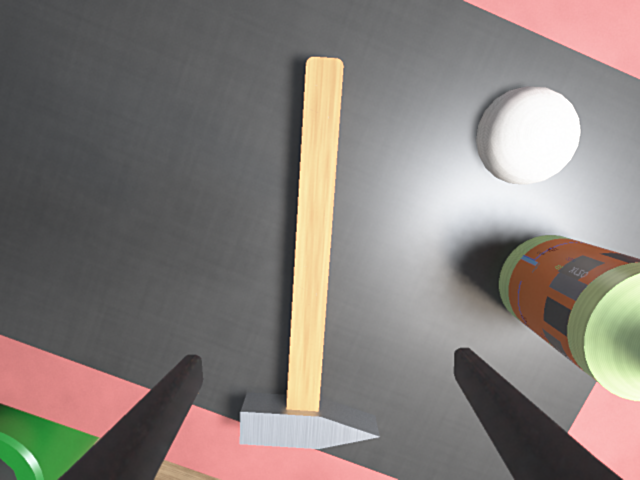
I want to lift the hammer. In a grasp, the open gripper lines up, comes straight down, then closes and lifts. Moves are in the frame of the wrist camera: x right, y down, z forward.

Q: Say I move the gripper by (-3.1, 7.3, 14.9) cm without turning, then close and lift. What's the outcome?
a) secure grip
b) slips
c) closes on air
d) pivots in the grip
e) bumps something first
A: b

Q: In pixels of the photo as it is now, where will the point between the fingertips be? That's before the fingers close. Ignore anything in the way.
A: (279, 405)

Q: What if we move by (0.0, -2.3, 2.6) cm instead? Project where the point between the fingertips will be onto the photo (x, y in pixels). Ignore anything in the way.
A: (326, 291)

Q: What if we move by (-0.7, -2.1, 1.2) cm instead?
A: (308, 299)

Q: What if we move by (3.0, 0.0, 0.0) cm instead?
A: (414, 366)

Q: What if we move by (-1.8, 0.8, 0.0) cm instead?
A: (273, 389)
